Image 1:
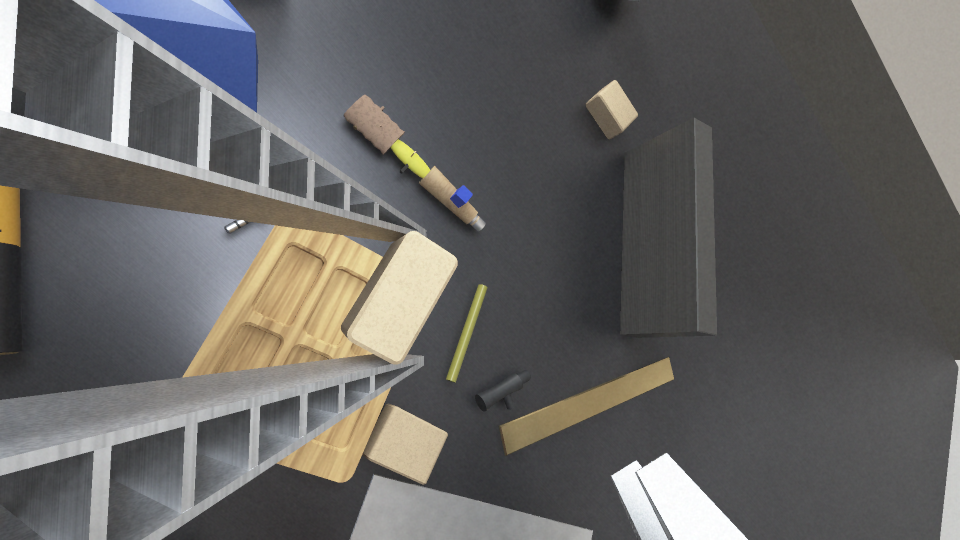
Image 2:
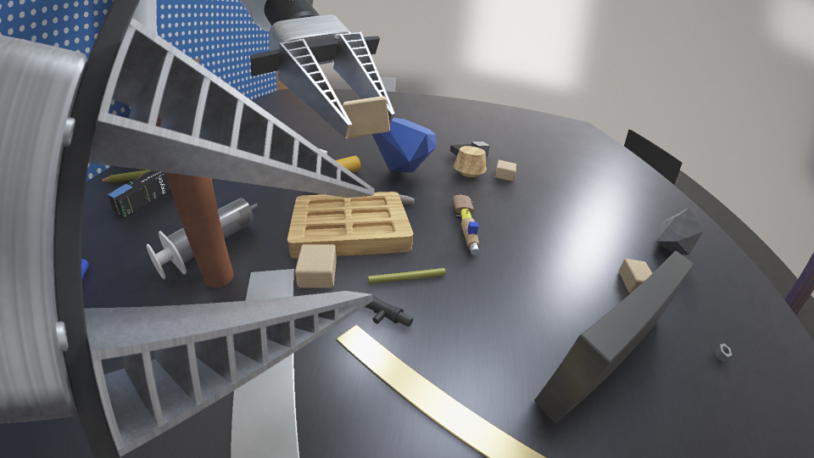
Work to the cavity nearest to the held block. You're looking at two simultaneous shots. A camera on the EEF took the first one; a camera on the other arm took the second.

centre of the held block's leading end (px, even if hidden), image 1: (388, 296)
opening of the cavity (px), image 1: (338, 306)
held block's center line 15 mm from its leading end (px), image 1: (398, 296)
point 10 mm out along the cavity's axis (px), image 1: (343, 304)
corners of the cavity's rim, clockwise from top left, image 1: (338, 266), (370, 282), (338, 347), (303, 332)
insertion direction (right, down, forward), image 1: [-0.48, 0.15, 0.86]
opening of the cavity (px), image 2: (370, 213)
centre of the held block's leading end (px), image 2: (368, 132)
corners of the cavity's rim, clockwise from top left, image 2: (350, 209), (387, 207), (390, 217), (351, 219)
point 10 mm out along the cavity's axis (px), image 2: (370, 202)
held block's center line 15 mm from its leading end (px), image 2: (365, 112)
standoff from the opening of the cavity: 67.5 mm
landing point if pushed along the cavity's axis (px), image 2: (367, 214)
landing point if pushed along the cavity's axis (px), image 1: (340, 313)
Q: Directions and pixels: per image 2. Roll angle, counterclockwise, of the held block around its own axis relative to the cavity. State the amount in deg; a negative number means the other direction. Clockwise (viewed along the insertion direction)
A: -4.2
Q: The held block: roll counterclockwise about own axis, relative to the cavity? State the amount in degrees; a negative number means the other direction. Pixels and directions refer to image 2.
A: -4.2
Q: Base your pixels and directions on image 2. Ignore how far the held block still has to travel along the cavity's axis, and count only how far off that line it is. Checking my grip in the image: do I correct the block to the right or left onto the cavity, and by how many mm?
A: Right, 2.2 mm
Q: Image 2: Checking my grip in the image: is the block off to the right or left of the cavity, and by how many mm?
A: Left, 2.2 mm
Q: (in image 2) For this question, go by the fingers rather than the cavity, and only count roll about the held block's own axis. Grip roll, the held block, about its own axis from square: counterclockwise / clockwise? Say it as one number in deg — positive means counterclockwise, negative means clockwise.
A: -29.7
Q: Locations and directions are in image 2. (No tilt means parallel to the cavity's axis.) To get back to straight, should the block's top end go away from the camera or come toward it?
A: Toward
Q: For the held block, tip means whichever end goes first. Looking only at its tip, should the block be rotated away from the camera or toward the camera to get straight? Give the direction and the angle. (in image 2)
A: Away from the camera, 3.3°
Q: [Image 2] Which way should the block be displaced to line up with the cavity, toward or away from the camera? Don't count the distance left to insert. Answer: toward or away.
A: away
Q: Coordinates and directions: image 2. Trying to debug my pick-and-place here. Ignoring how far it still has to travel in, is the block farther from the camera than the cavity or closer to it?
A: Closer
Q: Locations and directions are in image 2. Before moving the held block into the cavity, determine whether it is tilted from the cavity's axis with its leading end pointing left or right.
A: right
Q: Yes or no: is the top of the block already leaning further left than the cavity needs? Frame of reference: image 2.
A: yes
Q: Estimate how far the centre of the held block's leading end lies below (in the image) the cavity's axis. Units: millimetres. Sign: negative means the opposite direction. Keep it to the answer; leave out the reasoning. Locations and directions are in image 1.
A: 3.0
